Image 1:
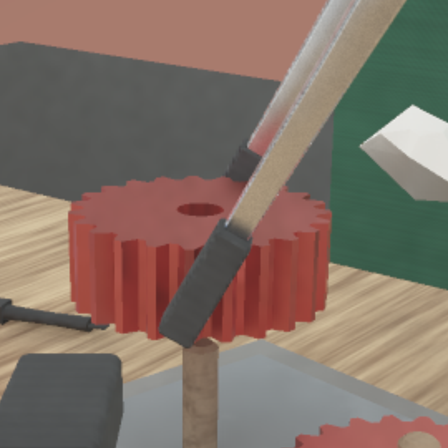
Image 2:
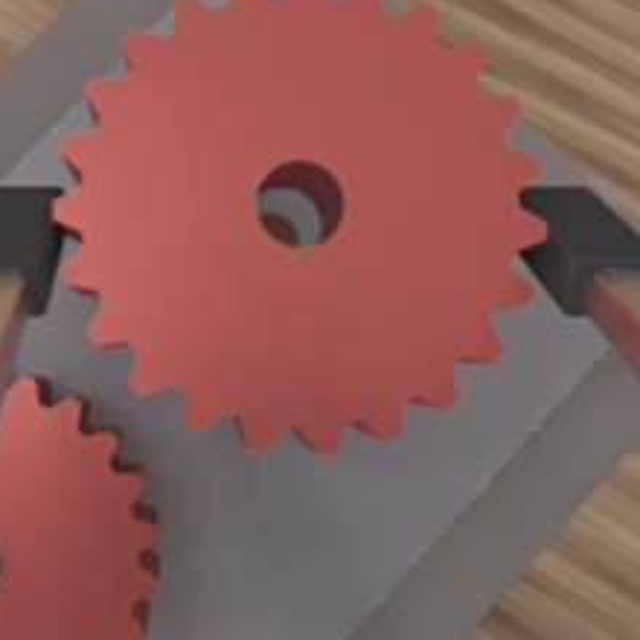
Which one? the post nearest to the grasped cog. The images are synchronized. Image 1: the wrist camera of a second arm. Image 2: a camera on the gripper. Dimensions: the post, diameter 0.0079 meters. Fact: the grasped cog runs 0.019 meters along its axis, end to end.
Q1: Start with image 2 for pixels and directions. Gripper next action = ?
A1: It's lined up and straight, so slide it straight on.
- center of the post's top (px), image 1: (200, 342)
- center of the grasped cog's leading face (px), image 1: (199, 296)
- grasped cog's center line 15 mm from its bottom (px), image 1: (200, 229)
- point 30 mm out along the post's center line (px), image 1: (201, 209)
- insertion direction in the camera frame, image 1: [-0.02, 0.91, 0.42]
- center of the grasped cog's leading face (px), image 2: (282, 226)
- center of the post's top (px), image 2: (271, 239)
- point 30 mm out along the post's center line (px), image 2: (296, 207)
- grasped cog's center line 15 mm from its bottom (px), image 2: (295, 209)
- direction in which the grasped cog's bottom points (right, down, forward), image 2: [0.00, 0.12, 0.99]
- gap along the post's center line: 10.5 mm
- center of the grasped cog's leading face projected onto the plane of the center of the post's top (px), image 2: (274, 236)
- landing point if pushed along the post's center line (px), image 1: (199, 341)
